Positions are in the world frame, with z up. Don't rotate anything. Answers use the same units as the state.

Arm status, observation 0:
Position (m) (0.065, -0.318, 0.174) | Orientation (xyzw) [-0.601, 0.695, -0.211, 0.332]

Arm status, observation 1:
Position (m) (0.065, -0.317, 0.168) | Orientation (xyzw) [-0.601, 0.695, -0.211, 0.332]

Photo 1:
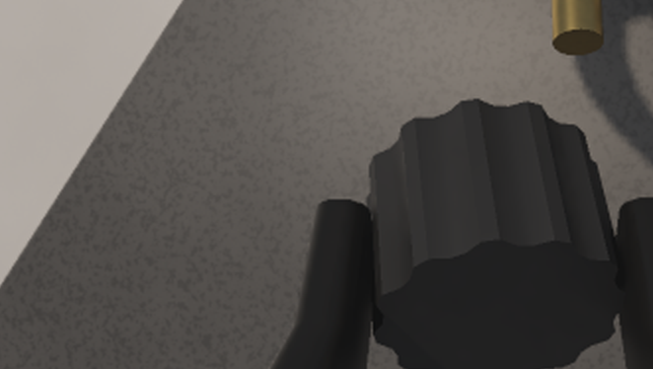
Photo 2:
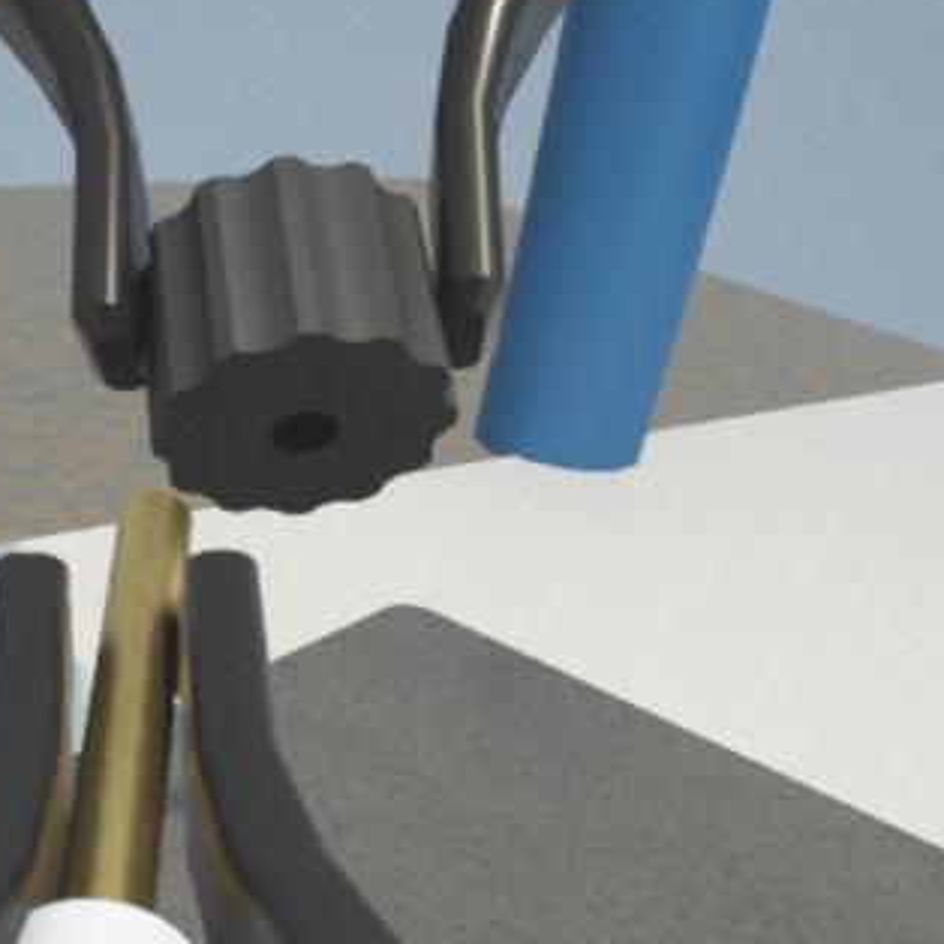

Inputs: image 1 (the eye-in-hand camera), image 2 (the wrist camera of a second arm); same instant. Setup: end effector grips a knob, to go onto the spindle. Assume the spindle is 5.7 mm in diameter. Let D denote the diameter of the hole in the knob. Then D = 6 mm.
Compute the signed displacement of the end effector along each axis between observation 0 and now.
(0.000, 0.001, -0.006)
